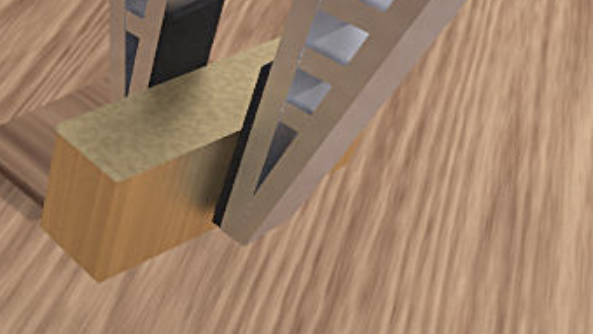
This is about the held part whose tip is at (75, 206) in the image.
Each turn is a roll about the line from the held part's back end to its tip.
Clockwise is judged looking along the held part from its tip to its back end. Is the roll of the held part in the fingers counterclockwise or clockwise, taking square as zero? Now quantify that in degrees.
Clockwise, 0.7°
